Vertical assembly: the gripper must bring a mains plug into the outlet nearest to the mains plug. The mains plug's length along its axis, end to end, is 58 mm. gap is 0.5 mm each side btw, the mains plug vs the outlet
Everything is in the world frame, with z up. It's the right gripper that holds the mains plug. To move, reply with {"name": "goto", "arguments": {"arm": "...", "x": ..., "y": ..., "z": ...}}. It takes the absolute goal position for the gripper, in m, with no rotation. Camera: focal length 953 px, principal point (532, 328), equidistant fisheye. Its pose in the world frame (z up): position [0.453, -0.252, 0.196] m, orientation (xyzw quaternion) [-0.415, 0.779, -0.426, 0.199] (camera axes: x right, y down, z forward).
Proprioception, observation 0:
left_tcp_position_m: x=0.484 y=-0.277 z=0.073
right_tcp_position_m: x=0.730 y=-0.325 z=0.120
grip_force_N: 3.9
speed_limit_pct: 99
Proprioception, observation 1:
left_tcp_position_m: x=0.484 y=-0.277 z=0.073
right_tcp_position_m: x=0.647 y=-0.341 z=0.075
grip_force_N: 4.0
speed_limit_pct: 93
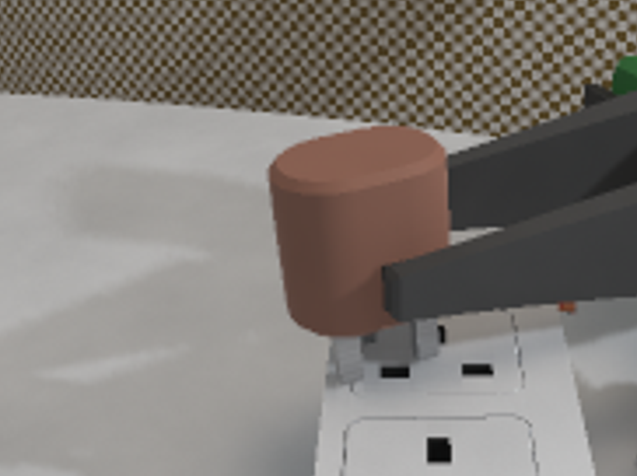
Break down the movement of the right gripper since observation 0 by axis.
x=-0.083 y=-0.016 z=-0.045
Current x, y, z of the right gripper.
x=0.647 y=-0.341 z=0.075
